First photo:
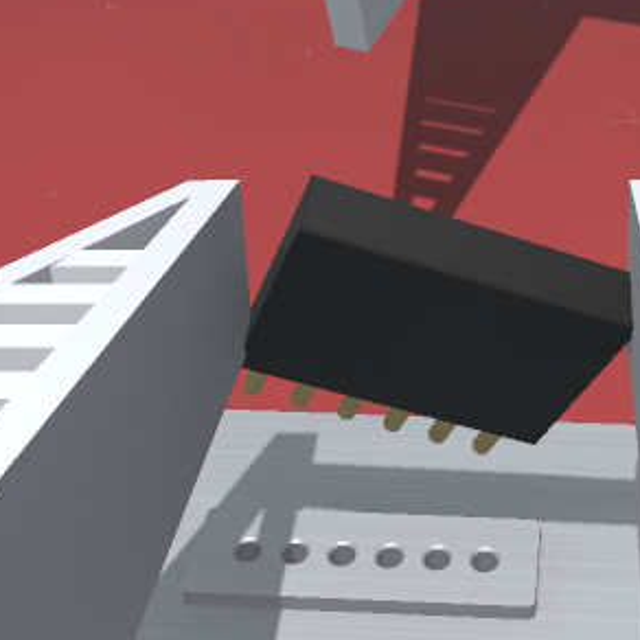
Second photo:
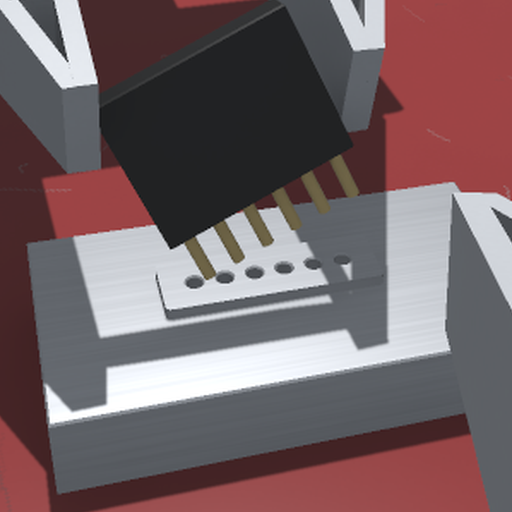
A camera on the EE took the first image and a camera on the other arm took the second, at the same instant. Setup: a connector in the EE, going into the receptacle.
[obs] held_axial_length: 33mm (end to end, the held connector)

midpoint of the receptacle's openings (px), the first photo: (365, 554)
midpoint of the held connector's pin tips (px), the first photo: (369, 417)
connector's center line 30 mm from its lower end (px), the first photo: (468, 268)
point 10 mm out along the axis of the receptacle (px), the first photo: (359, 488)
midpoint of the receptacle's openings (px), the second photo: (269, 270)
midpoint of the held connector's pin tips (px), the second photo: (282, 234)
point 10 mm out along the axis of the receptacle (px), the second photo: (270, 222)
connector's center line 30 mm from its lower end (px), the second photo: (192, 69)
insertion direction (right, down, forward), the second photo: [-0.03, 0.83, 0.56]
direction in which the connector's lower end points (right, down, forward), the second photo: [0.43, 0.82, 0.37]
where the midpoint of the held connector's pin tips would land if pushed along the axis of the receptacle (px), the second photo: (280, 298)
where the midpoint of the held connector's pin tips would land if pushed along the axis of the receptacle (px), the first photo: (376, 503)

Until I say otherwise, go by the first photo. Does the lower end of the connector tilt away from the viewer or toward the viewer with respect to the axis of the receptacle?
away

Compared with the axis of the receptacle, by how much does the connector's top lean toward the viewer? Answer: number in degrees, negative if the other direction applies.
21.8

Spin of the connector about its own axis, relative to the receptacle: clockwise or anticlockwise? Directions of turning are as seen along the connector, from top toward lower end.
anticlockwise

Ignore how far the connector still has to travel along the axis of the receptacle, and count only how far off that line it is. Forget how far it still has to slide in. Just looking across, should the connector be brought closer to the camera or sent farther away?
closer

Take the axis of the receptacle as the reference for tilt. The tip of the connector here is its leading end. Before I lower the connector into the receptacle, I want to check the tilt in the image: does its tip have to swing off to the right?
Yes

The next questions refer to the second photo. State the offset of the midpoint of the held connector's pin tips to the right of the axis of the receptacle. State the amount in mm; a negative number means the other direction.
1.9

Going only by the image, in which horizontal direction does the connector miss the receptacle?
Rightward
